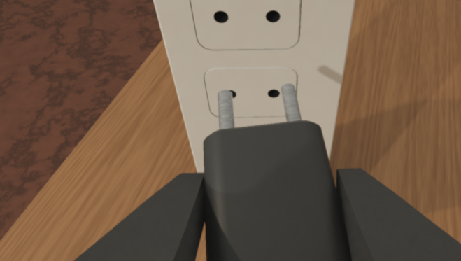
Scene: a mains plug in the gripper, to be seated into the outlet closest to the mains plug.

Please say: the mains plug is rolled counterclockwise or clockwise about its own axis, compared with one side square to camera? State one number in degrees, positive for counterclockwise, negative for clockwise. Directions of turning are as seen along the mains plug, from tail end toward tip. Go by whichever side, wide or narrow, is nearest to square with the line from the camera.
-3
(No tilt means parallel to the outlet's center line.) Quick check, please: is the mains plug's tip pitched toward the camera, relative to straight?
Yes
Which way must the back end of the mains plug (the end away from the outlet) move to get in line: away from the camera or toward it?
Toward it
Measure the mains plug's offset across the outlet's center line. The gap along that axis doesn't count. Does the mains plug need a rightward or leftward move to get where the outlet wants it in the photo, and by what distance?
Leftward, 3.8 mm
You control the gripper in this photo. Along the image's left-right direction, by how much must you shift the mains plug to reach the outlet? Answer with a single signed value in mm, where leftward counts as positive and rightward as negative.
+3.8 mm
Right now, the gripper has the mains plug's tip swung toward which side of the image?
Left
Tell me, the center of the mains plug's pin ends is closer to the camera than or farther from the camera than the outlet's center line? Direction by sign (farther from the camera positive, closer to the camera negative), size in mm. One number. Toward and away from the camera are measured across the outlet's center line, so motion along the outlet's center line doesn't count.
0.2
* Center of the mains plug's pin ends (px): [256, 90]
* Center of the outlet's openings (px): [247, 16]
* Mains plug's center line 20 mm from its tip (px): [263, 147]
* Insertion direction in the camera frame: [-0.05, -0.71, 0.70]
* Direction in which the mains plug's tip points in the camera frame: [-0.15, -0.77, 0.62]
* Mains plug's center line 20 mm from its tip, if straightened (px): [255, 143]
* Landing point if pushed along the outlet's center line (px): [257, 17]
